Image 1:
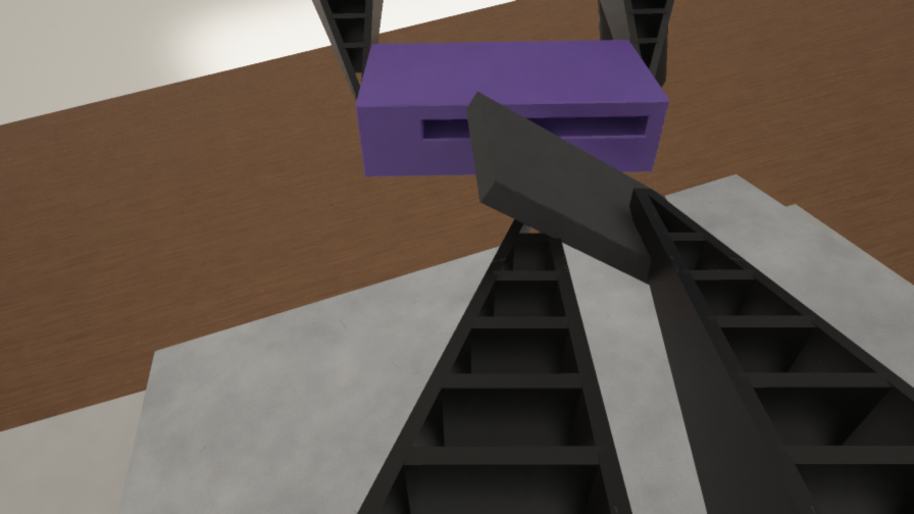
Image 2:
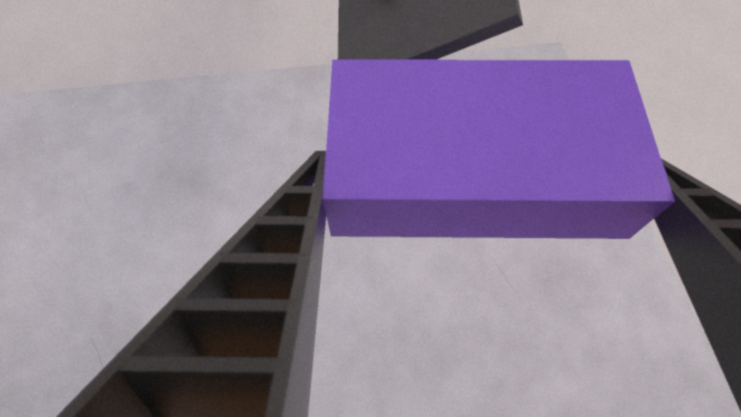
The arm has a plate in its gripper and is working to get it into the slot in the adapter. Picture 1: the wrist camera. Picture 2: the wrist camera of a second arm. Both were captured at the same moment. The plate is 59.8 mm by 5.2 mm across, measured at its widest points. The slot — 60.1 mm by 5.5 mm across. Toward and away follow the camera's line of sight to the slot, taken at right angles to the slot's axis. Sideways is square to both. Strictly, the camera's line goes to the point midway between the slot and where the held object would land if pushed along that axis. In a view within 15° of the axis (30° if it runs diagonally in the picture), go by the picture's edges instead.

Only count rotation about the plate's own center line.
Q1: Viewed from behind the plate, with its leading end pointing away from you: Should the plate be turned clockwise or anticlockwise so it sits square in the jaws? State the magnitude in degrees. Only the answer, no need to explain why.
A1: anticlockwise, 31 degrees

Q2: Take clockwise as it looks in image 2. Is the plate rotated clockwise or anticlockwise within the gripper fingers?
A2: anticlockwise

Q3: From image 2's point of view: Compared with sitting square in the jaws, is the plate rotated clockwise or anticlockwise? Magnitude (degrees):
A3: anticlockwise, 31 degrees

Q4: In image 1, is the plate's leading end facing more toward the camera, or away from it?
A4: away
